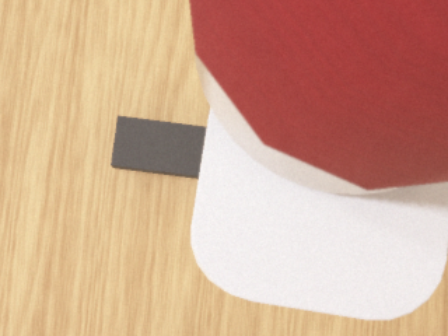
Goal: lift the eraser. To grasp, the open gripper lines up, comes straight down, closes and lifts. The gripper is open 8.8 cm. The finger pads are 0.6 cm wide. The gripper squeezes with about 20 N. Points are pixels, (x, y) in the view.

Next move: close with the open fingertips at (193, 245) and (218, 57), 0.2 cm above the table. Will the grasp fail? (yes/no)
no
